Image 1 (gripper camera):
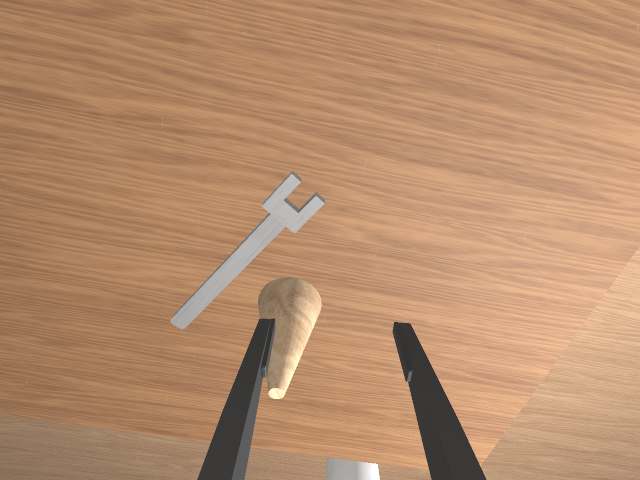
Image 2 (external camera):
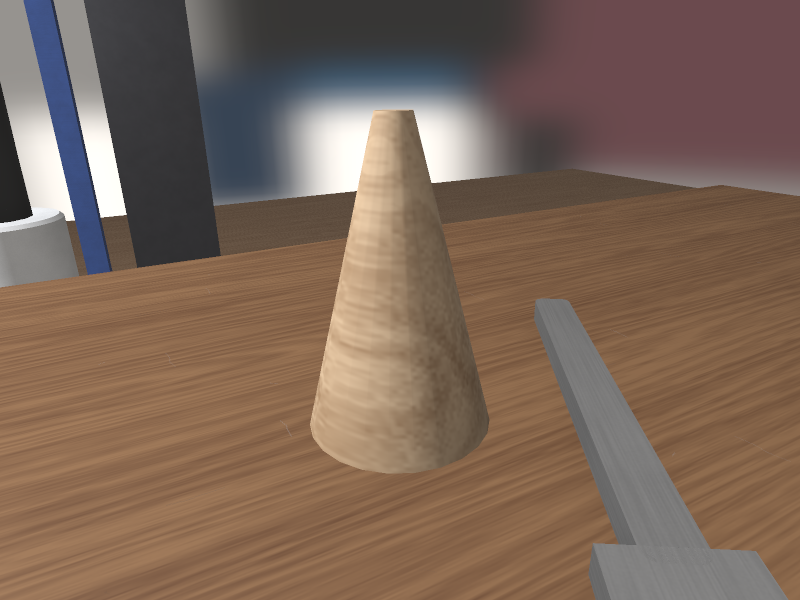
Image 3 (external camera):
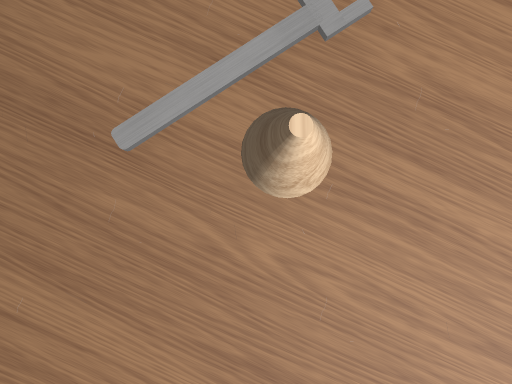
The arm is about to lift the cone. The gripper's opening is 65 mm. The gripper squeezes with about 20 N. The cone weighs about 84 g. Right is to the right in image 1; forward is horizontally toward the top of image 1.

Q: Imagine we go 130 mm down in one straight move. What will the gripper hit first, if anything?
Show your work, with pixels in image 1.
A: Path of the gripper's tip: (334, 324) to (330, 227)
Height above the table: 128 mm to -1 mm
After 119 mm, a finger hits the wrench at (292, 227).
Answer: The wrench
